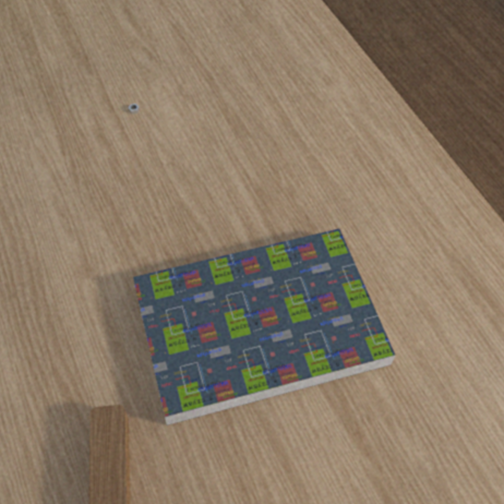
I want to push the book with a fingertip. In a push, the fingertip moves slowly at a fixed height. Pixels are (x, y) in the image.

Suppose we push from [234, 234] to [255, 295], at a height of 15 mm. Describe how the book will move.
It slides along with almost no turn.
